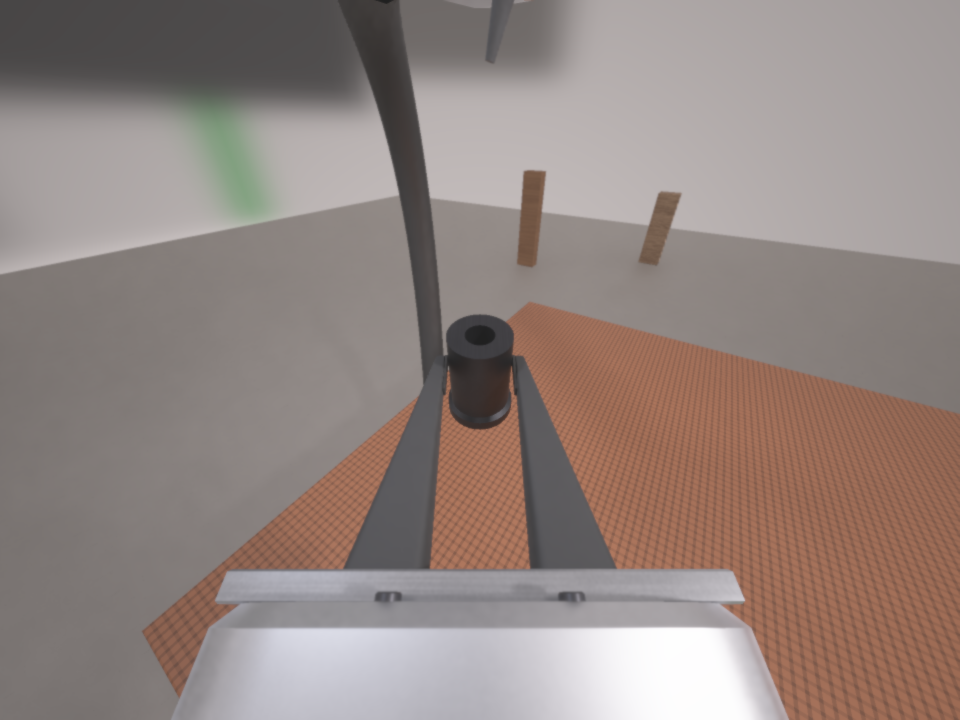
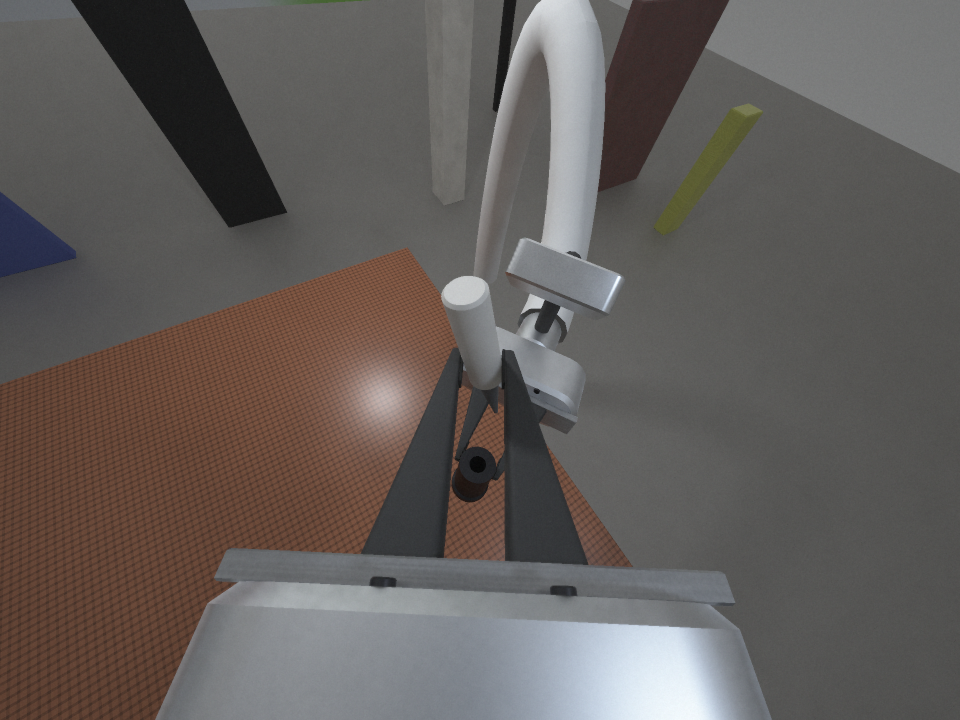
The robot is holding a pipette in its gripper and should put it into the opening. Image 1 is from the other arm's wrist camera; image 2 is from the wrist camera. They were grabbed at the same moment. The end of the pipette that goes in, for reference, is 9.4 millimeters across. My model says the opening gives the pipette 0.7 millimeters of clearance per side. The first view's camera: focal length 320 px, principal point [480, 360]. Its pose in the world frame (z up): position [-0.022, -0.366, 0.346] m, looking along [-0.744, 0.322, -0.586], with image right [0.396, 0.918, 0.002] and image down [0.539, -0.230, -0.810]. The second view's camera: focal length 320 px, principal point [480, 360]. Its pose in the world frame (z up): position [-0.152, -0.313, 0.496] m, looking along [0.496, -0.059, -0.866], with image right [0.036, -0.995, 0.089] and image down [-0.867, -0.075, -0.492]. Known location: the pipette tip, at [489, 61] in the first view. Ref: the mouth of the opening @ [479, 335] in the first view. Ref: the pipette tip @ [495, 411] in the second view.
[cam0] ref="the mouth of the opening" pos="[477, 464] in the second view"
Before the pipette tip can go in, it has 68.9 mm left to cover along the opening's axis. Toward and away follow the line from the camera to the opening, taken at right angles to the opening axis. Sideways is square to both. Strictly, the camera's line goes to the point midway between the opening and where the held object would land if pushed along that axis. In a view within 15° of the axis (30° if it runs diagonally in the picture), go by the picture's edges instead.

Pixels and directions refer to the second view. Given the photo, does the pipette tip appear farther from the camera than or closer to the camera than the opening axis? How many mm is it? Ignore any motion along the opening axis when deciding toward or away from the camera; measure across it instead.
closer, 1 mm

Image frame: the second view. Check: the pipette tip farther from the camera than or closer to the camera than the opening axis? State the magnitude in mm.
closer, 1 mm

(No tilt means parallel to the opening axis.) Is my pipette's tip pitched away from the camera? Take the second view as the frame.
Yes.

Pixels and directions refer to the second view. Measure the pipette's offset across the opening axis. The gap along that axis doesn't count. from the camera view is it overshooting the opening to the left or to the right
to the left

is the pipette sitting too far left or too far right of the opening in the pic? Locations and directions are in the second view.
too far left

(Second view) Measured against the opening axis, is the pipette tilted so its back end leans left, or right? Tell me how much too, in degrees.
left, 16 degrees

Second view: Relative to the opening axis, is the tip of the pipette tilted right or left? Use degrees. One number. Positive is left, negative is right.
-16
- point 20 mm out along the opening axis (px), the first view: [479, 284]
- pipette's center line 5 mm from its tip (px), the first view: [497, 26]
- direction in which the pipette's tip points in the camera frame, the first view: [-0.26, 0.79, 0.55]
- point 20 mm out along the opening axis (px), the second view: [483, 452]
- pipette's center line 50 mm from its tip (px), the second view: [479, 346]
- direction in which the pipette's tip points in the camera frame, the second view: [0.15, 0.57, 0.81]
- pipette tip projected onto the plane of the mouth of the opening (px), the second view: [474, 464]
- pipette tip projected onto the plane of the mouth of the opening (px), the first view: [485, 333]

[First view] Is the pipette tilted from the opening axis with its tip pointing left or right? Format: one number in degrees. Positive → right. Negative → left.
-15

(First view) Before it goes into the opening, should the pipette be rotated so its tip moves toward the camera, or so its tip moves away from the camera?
It should be rotated so its tip moves away from the camera.

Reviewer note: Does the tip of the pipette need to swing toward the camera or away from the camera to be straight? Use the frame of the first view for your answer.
The tip needs to swing 10° away from the camera.
